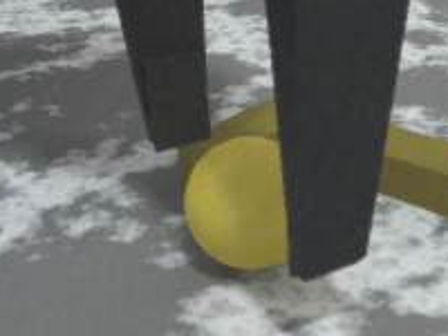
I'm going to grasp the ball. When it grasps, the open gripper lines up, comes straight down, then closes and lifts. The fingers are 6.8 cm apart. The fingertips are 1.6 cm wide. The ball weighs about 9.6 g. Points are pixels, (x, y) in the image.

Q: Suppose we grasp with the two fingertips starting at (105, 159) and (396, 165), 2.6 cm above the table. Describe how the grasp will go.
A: It slips out of the fingers as they lift.
